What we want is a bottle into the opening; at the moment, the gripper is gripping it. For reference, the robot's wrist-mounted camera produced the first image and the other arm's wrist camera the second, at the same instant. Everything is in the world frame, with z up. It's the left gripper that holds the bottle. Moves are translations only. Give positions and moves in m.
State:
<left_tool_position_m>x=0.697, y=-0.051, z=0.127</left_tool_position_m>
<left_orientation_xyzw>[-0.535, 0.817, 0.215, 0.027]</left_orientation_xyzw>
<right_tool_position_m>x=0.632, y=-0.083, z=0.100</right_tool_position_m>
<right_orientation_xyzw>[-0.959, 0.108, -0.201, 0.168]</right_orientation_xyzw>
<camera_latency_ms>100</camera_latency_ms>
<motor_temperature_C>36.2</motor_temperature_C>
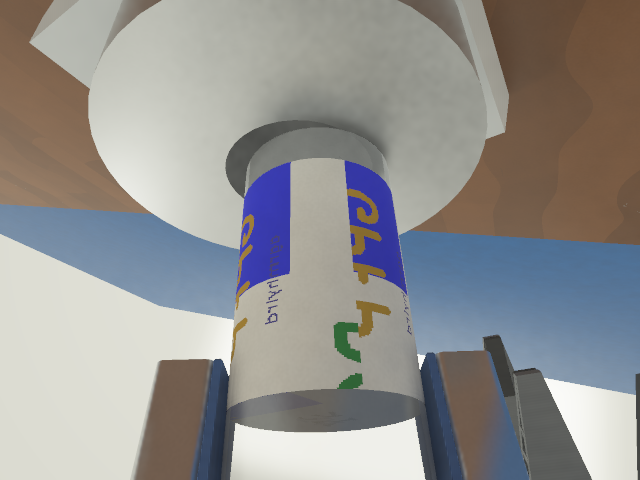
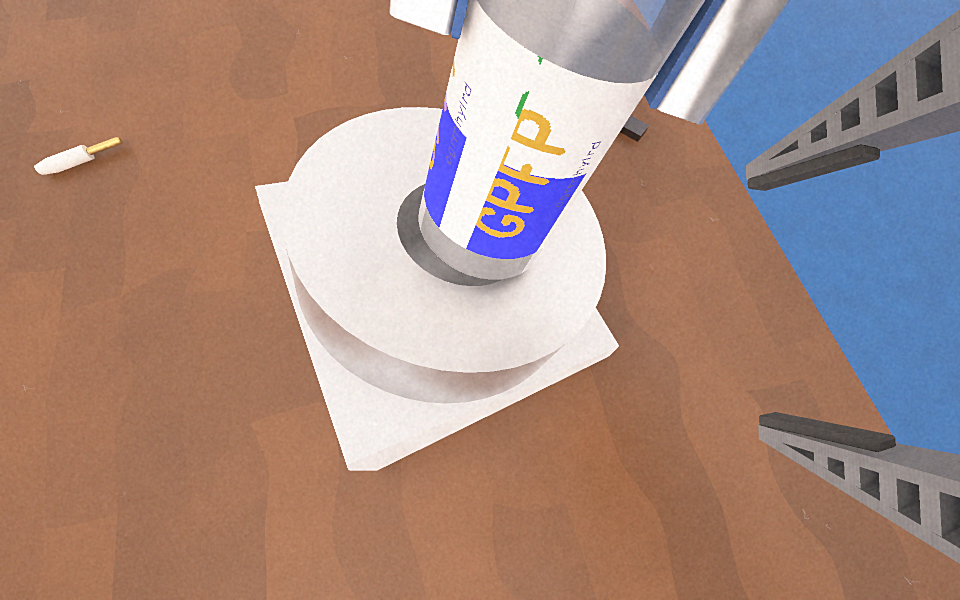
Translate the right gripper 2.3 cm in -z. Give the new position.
x=0.632, y=-0.083, z=0.077
